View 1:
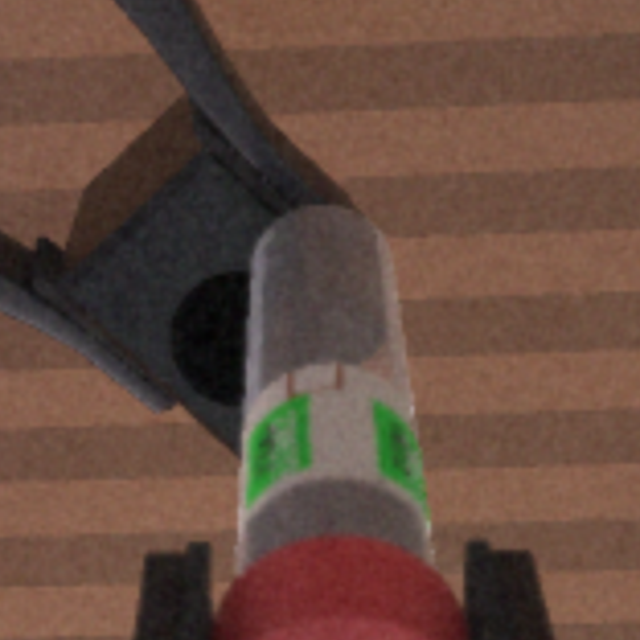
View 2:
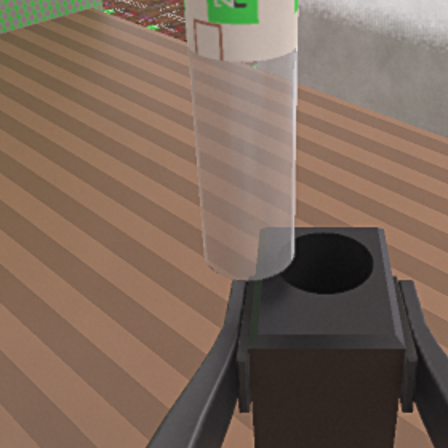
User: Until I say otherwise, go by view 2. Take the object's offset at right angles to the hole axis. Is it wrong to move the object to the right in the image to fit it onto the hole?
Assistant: No
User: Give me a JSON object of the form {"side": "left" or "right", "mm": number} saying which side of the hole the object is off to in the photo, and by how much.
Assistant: {"side": "left", "mm": 16.0}
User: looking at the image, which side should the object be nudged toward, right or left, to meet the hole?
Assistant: right
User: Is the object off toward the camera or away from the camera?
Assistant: toward the camera
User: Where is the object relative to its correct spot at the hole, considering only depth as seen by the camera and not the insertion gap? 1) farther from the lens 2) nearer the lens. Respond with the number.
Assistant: 2
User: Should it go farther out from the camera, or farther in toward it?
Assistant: Farther out from the camera, 1.1 mm.
